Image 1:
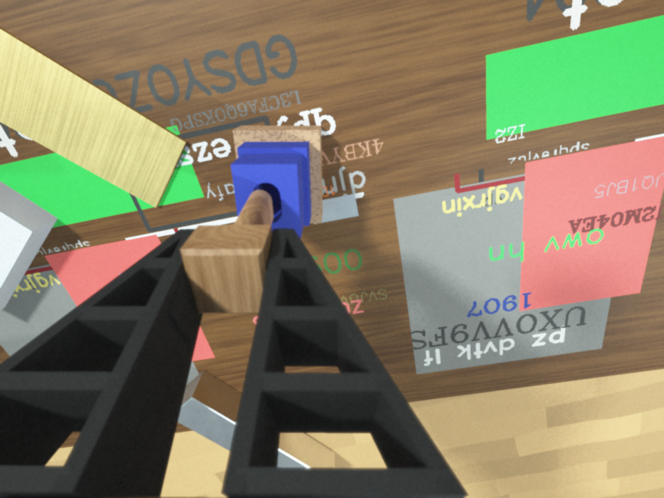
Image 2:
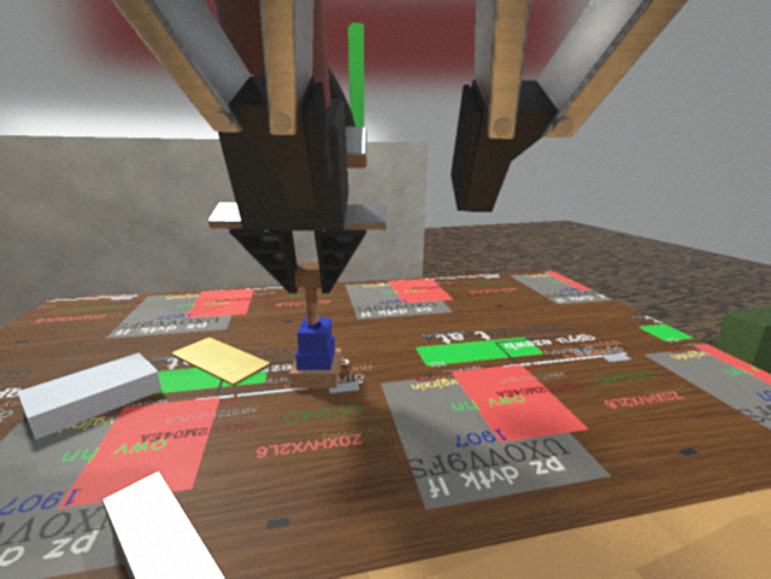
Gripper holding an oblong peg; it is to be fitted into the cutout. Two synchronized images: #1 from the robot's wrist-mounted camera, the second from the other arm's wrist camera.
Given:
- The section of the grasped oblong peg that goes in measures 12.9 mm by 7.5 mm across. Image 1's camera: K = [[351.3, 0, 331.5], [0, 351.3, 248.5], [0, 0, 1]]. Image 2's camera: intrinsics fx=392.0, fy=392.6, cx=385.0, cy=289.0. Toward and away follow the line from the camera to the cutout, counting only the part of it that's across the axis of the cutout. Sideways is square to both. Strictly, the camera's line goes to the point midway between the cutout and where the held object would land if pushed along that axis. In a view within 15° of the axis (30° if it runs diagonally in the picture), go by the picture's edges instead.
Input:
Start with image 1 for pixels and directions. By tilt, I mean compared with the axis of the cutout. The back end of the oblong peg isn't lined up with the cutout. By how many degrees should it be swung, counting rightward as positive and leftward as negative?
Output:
-1.8°
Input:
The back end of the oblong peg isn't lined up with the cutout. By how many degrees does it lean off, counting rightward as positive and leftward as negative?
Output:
+1.8°
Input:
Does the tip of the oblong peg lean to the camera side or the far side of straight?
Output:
It leans to the camera side, by 2.8°.
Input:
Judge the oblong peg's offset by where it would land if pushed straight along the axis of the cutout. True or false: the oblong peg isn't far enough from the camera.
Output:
False
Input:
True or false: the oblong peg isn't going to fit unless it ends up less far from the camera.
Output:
True
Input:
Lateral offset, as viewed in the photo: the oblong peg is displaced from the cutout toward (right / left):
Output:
Left
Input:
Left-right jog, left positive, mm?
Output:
-1 mm
